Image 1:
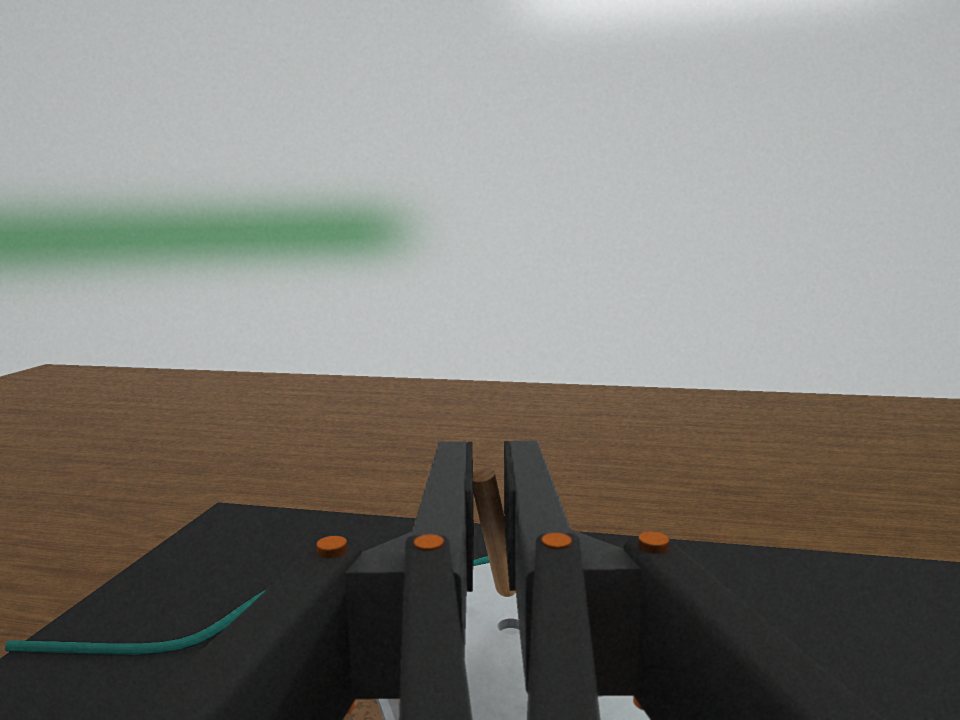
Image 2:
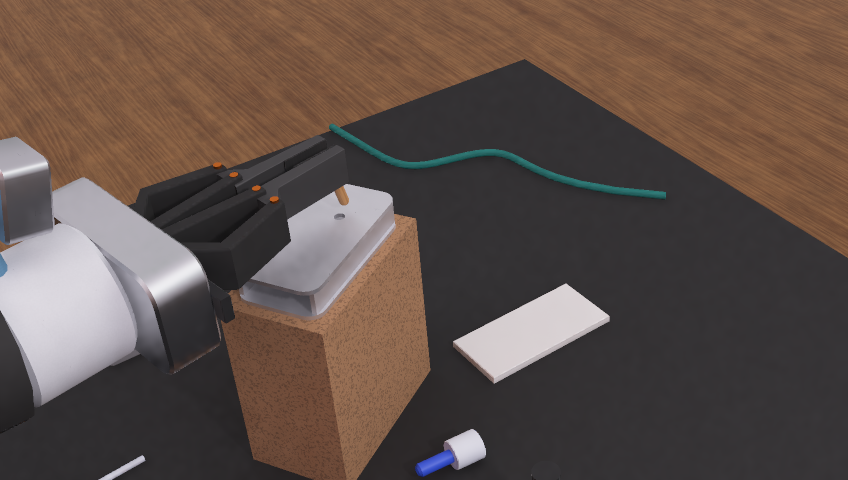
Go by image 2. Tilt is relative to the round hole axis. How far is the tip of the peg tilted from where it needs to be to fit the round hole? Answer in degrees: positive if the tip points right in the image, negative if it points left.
+14°
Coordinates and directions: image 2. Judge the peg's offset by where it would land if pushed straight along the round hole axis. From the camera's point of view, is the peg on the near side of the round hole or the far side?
The far side.
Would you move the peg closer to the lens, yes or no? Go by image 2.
Yes
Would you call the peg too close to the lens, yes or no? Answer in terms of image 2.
No
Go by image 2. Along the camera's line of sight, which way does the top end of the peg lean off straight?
Away from the camera
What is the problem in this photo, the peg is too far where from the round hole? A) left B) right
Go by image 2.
B
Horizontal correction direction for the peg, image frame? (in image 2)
left
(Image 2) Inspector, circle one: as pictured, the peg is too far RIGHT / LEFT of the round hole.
Right
